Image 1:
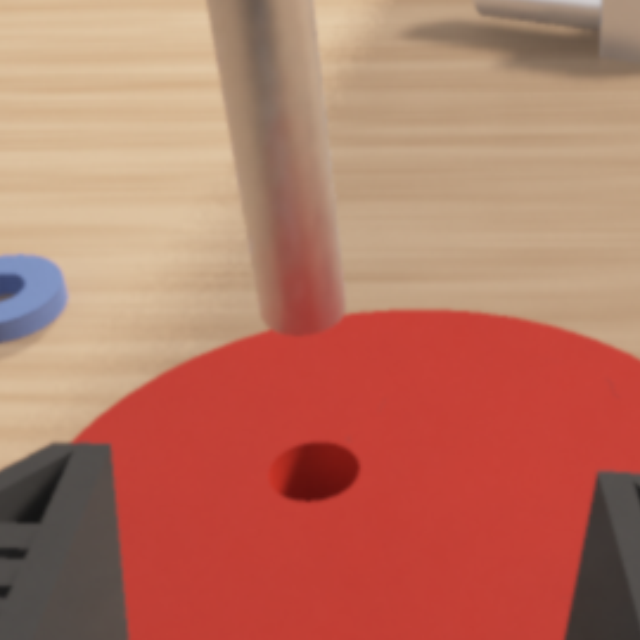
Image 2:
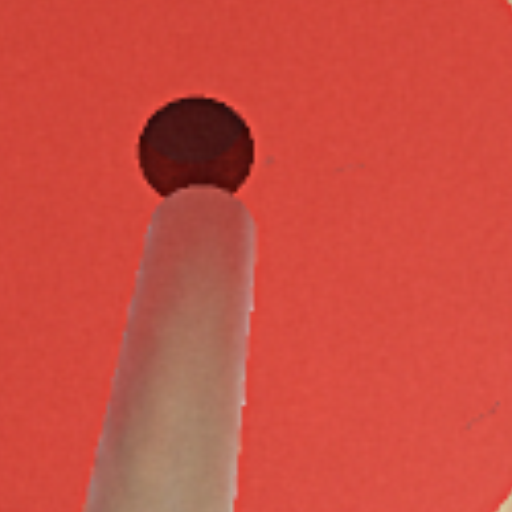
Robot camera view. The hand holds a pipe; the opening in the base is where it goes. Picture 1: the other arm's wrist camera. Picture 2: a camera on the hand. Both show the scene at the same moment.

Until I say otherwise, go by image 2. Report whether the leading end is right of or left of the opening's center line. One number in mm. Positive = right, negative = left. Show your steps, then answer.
Leading end at [202, 236], opening at [196, 151]
Gap along the axis ≈ 22.8 mm
Pushed straight in, it lands at [194, 171]
Its miss has a component of 1.0 px left
Scale that way ≈ 11.04 px/mm
Offset = 1.0 / 11.04 = 0.1 mm
Answer: -0.1
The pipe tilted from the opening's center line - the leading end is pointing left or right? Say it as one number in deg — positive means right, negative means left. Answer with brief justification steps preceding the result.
Leading end at [202, 236]
30 mm back along its center line: [180, 376]
If it were straight, that would be at [214, 352]
The difference has a component of 34.0 px left
At about 14.58 px/mm, that's 34.0 / 14.58 = 2.3 mm
Its rear end leans asin(2.3 / 30) = 4° that way, so its leading end points right
Answer: 4
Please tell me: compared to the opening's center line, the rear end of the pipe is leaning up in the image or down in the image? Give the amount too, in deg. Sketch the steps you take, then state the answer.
Leading end at [202, 236]
30 mm back along its center line: [180, 376]
If it were straight, that would be at [214, 352]
The difference has a component of 24.7 px down in the image
At about 13.54 px/mm, that's 24.7 / 13.54 = 1.8 mm
Its rear end leans asin(1.8 / 30) = 3° that way, so its leading end points up in the image
Answer: down, 3°
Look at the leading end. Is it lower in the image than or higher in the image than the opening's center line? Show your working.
Leading end at [202, 236], opening at [196, 151]
Gap along the axis ≈ 22.8 mm
Pushed straight in, it lands at [194, 171]
Its miss has a component of 19.6 px down in the image
Scale that way ≈ 10.41 px/mm
Offset = 19.6 / 10.41 = 1.9 mm
Answer: lower
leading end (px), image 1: [303, 307]
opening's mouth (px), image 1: [314, 471]
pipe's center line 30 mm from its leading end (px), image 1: [264, 31]
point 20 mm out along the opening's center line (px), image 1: [291, 326]
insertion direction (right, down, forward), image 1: [0.07, 0.75, 0.65]
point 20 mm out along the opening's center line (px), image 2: [202, 206]
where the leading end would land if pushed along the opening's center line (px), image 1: [327, 475]
